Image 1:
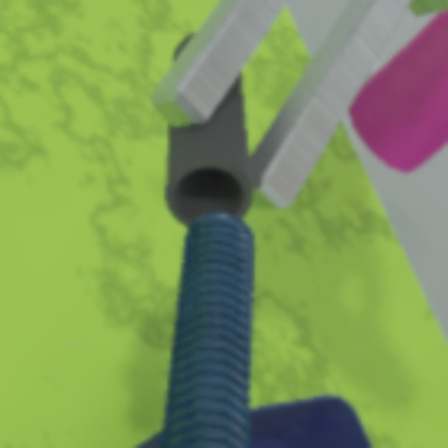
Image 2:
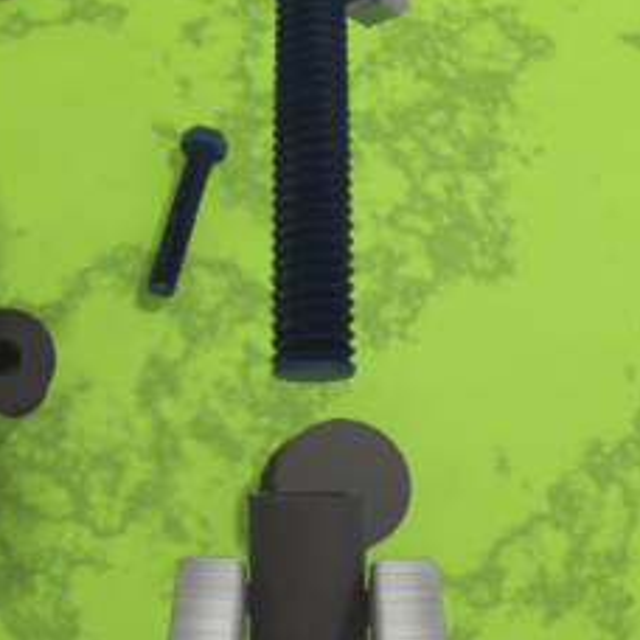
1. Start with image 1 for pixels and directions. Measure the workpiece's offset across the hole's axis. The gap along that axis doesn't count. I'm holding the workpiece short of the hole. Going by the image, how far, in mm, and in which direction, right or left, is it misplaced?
1.7 mm, right
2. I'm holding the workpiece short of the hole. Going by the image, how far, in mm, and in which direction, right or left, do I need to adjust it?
1.7 mm, left
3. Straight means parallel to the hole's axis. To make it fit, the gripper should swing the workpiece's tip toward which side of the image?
Left
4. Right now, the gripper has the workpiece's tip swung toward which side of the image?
Right
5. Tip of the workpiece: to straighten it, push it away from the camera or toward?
Away
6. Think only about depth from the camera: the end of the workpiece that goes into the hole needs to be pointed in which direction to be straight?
Away from the camera
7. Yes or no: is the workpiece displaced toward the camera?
Yes
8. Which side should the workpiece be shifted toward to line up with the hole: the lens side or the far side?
the far side
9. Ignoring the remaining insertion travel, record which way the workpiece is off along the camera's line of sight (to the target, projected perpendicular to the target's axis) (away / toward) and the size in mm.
Toward, 2.7 mm
